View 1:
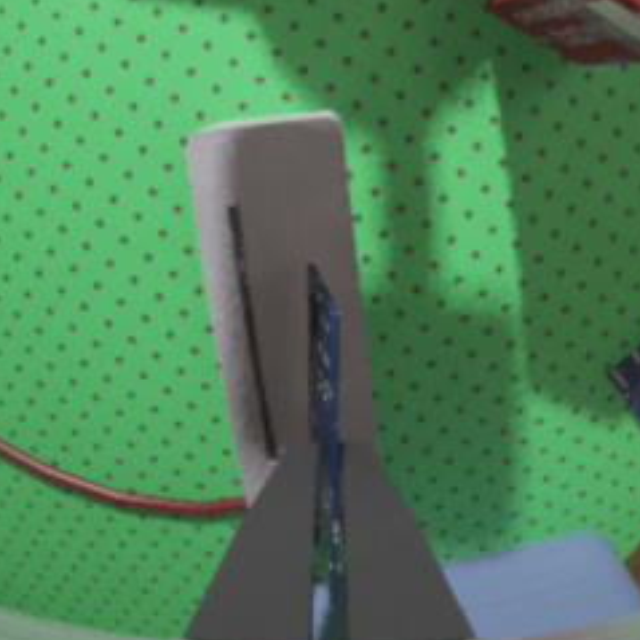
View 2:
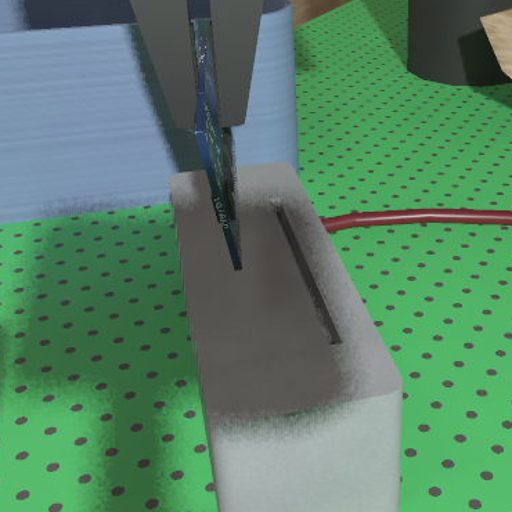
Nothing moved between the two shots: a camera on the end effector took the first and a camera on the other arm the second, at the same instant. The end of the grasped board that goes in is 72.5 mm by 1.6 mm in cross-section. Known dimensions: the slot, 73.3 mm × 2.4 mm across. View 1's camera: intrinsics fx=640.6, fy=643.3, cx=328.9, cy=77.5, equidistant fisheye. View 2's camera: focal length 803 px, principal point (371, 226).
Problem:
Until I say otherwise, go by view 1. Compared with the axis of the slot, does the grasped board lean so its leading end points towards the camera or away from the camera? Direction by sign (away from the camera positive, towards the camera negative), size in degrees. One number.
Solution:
2
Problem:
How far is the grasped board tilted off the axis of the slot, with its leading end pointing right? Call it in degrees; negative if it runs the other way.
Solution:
-9
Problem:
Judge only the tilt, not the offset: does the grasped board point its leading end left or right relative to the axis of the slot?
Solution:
Left
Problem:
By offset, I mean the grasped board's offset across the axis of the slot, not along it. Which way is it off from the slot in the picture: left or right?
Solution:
Right
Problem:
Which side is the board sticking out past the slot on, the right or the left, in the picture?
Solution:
right
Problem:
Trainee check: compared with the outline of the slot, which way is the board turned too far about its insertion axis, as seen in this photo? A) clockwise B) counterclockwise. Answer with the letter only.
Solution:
A
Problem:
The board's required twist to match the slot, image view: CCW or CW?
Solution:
CCW
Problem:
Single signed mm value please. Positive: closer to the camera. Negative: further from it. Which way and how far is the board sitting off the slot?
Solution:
-6.8
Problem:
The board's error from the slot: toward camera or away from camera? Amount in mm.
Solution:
Away from camera, 6.8 mm.
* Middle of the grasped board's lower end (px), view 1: (311, 405)
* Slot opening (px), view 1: (252, 345)
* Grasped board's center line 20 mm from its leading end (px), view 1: (324, 448)
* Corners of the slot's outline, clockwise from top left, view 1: (227, 211), (237, 210), (277, 460), (268, 460)
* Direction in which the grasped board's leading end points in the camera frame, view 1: [-0.16, 0.01, 0.99]
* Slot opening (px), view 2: (301, 259)
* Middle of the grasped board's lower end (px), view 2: (235, 197)
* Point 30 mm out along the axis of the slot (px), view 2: (296, 149)
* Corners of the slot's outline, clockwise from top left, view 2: (272, 201), (280, 200), (341, 339), (330, 341)
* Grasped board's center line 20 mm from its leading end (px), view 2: (214, 124)
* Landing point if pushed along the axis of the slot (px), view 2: (239, 246)
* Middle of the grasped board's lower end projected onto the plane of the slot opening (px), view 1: (313, 379)
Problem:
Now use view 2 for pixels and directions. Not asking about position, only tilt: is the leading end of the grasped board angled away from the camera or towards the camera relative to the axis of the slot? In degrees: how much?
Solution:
1 degree away
